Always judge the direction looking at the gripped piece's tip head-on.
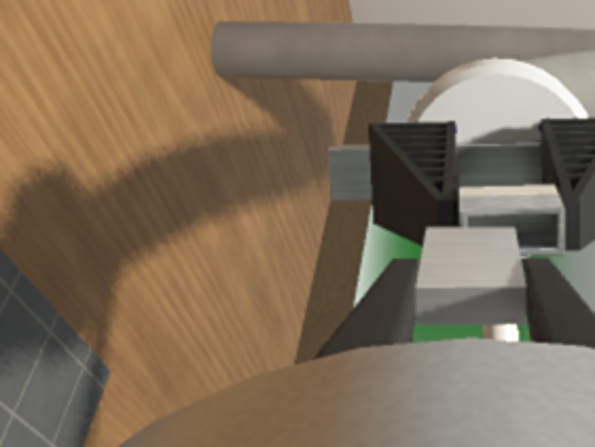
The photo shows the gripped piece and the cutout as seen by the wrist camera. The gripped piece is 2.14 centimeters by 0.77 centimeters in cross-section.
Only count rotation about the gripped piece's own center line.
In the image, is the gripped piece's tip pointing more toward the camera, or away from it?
Away
